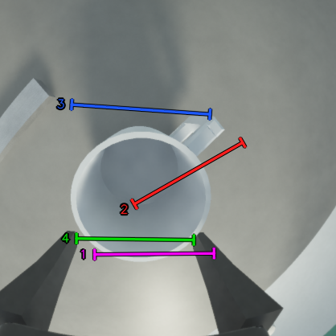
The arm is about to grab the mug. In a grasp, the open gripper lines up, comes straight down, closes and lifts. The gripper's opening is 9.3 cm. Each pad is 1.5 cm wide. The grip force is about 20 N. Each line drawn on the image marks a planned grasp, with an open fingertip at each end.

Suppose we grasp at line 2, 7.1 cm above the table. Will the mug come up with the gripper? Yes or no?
Yes
